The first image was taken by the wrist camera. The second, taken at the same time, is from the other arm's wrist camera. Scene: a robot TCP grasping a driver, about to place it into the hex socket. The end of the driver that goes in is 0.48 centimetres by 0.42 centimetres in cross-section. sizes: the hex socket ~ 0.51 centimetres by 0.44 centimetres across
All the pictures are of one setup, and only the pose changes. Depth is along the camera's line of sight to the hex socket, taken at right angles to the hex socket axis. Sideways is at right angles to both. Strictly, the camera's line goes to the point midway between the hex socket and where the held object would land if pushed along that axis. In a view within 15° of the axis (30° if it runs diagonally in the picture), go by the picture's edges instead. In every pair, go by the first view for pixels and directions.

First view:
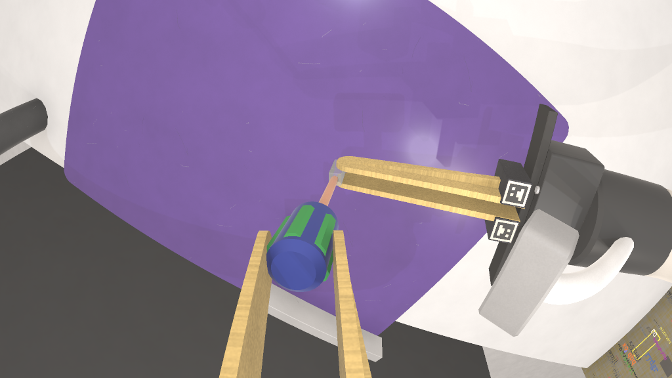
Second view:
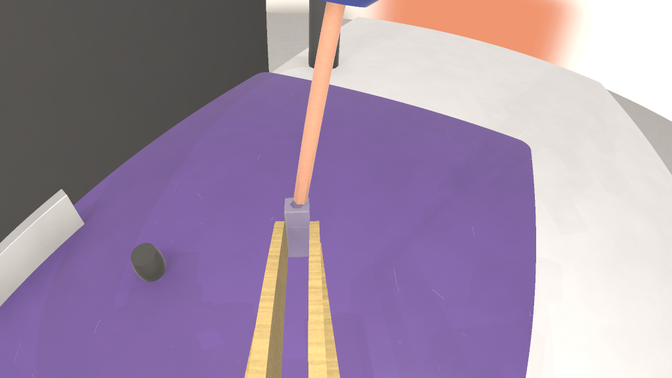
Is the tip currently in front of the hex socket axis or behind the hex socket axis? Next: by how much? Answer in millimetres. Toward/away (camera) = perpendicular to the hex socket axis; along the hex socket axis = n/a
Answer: in front, 1.2 mm
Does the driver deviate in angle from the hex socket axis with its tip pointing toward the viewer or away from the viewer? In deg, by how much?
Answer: away, 9 degrees
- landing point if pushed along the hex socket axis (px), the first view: (334, 177)
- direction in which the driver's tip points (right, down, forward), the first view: [0.11, -0.32, 0.94]
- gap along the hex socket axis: 1.5 mm

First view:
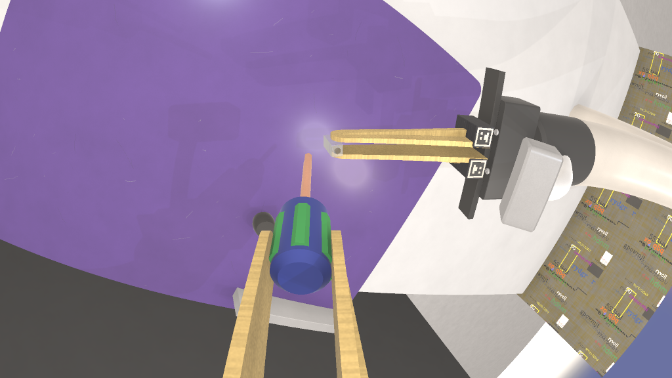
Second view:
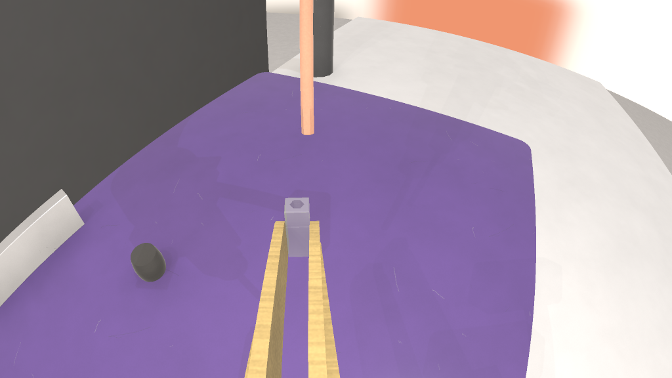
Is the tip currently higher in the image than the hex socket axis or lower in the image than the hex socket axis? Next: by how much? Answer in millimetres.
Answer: higher, 4.8 mm
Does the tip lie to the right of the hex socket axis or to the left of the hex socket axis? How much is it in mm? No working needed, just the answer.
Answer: left, 23.1 mm
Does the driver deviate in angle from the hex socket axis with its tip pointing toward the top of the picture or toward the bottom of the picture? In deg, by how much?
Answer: 0 degrees
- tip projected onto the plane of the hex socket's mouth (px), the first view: (303, 147)
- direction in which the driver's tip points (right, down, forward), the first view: [-0.06, -0.48, 0.88]
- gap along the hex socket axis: 15.2 mm

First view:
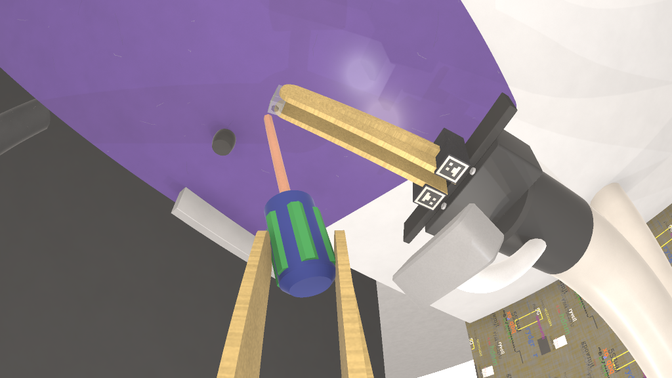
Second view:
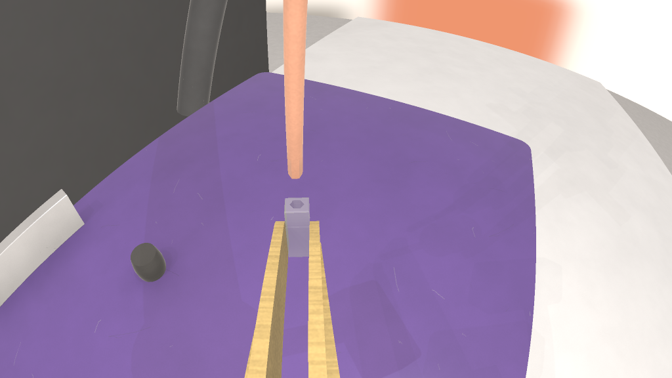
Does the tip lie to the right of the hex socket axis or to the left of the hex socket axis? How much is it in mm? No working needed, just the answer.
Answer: left, 1.8 mm
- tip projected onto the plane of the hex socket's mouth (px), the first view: (272, 107)
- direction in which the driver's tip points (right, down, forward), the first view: [-0.29, -0.71, 0.64]
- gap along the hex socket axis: 11.6 mm

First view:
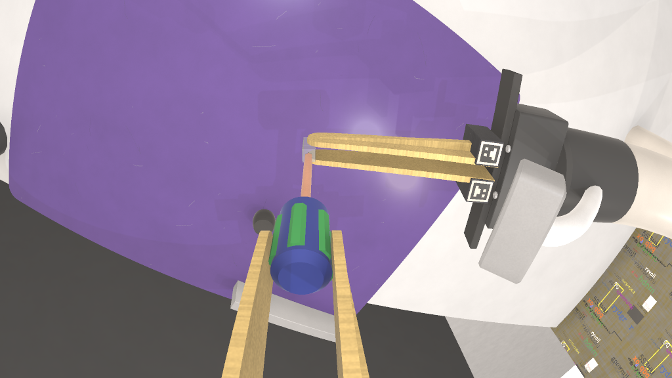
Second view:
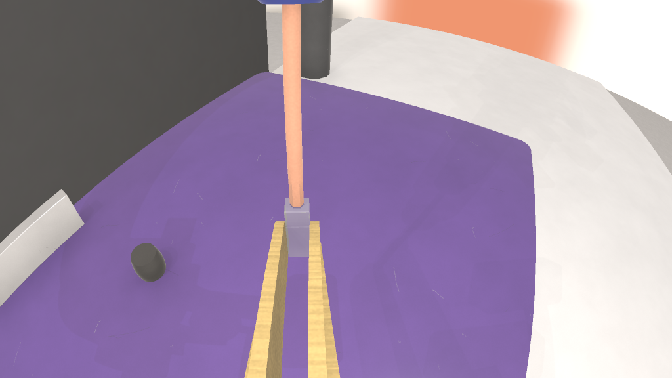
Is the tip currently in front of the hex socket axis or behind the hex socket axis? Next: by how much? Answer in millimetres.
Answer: 0.0 mm
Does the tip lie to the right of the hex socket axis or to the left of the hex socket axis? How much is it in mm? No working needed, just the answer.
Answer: 0.0 mm
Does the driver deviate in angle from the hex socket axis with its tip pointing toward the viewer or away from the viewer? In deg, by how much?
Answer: 0 degrees
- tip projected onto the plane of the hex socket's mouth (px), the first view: (308, 156)
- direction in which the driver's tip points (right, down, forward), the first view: [-0.06, -0.48, 0.88]
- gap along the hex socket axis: 0.2 mm

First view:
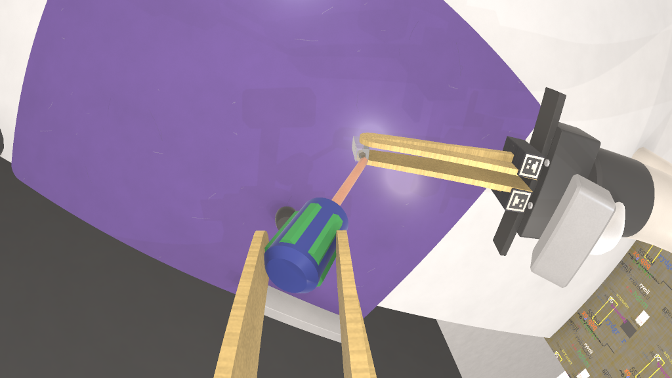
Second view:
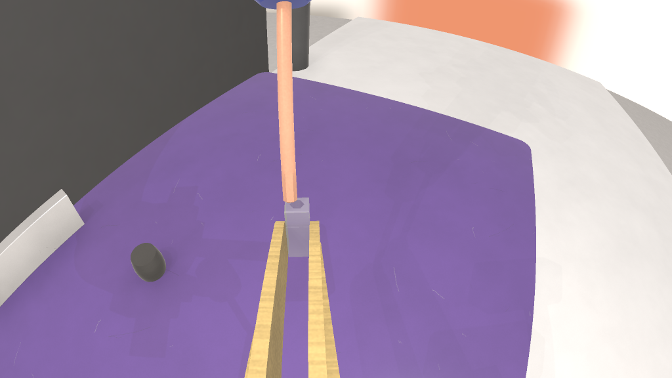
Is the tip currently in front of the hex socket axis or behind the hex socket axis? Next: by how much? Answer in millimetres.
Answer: behind, 2.4 mm
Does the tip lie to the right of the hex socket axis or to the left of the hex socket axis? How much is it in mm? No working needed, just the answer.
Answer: right, 0.2 mm
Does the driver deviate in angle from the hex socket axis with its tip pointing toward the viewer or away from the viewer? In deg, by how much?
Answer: away, 8 degrees
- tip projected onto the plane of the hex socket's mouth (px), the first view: (363, 158)
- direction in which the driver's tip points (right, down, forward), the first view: [0.31, -0.44, 0.84]
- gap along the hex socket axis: 2.5 mm

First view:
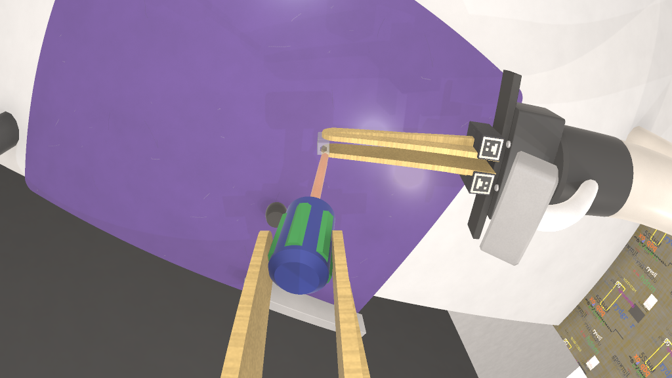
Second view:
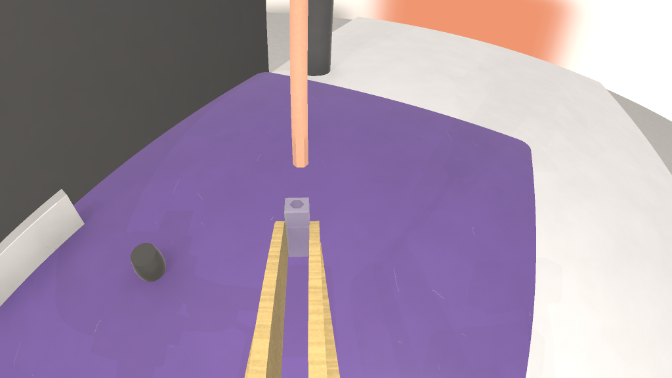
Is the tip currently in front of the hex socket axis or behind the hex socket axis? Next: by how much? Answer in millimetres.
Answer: in front, 1.9 mm
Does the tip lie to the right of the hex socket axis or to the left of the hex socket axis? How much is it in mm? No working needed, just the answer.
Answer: right, 1.1 mm
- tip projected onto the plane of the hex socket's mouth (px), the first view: (325, 146)
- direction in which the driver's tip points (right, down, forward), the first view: [0.05, -0.48, 0.88]
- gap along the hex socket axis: 17.0 mm
